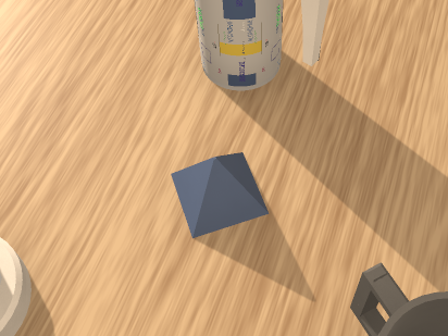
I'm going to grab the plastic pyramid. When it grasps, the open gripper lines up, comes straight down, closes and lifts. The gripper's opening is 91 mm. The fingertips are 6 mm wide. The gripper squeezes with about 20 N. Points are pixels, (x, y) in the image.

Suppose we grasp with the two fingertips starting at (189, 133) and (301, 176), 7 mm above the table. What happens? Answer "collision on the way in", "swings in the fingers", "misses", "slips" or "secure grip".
slips
